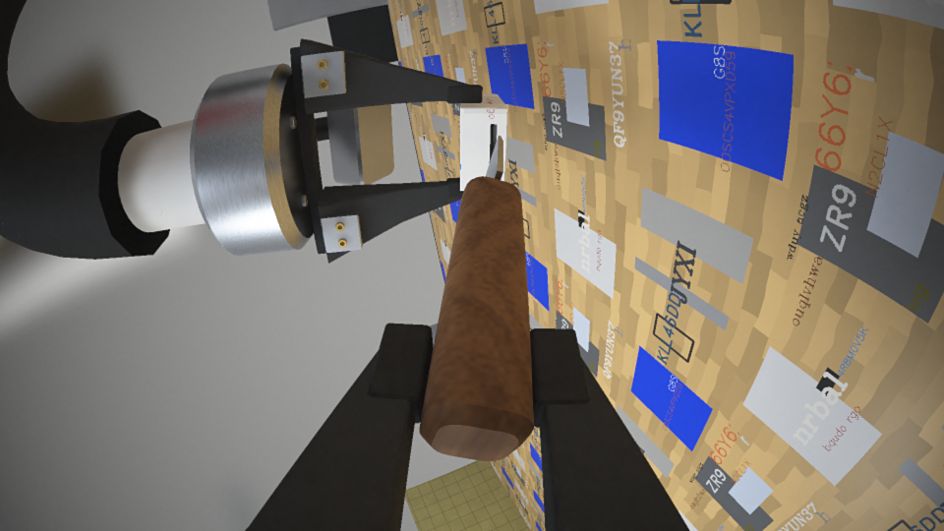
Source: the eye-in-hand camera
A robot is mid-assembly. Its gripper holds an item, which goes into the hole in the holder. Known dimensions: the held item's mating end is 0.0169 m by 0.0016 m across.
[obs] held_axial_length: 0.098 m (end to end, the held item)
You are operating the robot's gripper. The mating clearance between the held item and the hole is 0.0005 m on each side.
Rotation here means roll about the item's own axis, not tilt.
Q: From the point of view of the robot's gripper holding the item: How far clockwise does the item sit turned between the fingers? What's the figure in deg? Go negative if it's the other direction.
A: 14
